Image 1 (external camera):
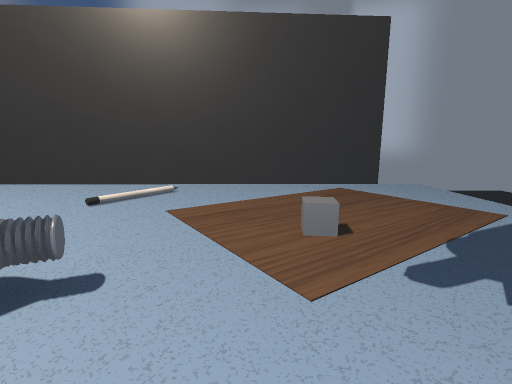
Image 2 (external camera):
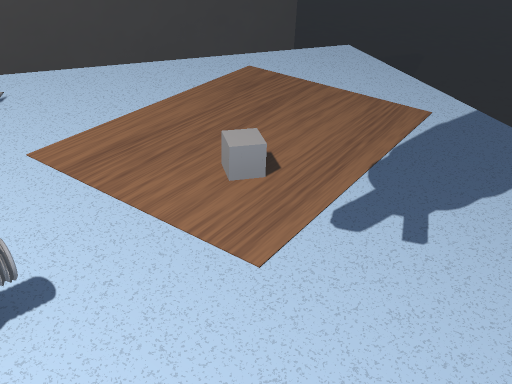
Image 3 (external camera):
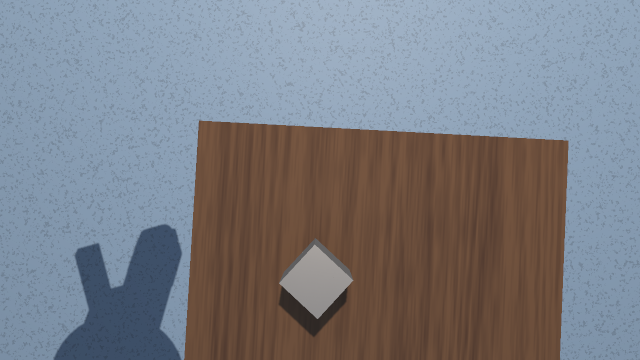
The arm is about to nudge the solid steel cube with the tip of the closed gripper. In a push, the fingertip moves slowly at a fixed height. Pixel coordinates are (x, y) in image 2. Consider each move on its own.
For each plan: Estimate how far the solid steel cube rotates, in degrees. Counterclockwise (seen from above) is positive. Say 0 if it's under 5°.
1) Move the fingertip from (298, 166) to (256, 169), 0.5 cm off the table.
-32
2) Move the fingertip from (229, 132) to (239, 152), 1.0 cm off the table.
0
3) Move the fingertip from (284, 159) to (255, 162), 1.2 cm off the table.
-36
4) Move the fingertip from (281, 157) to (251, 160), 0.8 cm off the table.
0
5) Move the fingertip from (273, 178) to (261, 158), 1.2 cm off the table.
44
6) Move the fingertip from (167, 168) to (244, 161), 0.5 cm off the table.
-35
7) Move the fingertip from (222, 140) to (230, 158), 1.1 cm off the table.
47
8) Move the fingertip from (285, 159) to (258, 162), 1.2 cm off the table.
-33
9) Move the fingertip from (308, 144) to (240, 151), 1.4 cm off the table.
37
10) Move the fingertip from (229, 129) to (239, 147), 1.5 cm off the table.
0
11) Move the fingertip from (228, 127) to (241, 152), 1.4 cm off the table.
0
